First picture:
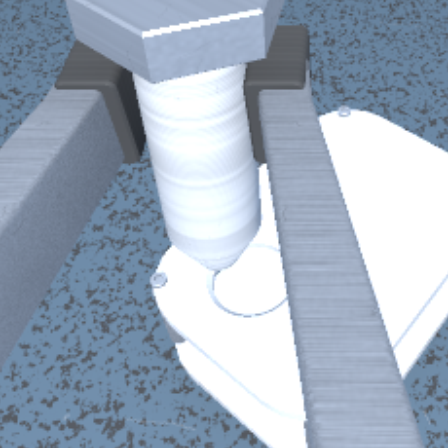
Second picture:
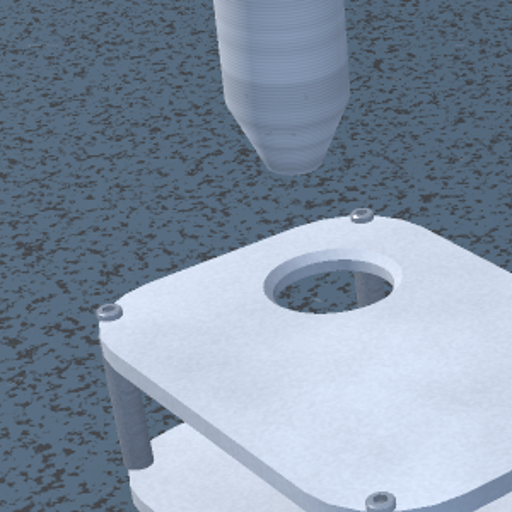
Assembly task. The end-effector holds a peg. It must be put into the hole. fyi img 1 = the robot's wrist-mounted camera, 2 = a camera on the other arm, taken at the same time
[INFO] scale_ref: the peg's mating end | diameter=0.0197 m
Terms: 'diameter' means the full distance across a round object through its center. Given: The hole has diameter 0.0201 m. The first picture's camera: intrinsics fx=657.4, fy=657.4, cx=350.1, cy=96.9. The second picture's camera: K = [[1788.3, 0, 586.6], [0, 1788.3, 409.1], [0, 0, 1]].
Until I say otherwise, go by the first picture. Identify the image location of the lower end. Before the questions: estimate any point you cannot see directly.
[219, 253]

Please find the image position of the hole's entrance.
[252, 274]

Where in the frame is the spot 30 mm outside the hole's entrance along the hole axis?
[238, 200]

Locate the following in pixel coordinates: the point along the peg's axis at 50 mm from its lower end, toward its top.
[194, 79]

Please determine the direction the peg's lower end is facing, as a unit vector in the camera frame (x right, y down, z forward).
[-0.05, 0.76, 0.65]

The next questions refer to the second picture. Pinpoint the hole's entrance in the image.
[333, 279]

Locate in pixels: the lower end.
[294, 162]

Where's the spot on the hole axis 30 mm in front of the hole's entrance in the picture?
[312, 110]

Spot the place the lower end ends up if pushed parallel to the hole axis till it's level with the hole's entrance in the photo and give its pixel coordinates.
[307, 264]

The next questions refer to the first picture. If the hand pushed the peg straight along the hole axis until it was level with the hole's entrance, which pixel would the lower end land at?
[229, 296]

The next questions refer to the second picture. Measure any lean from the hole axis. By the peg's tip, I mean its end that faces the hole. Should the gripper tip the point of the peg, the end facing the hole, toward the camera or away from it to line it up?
Toward the camera

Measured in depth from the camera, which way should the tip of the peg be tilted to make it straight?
Toward the camera

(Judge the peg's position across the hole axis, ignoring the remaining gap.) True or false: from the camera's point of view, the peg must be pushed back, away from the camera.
False

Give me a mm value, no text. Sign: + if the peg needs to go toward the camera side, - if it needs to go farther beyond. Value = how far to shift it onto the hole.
6.7

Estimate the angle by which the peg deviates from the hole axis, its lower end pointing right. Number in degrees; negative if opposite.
-2

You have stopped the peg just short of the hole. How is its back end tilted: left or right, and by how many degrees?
Right, 2°

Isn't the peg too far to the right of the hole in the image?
No

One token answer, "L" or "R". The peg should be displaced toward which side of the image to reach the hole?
R

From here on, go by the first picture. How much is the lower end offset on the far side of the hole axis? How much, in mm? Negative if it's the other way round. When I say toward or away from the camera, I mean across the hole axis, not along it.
-4.3

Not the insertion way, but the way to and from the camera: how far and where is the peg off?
4.3 mm too close to the camera
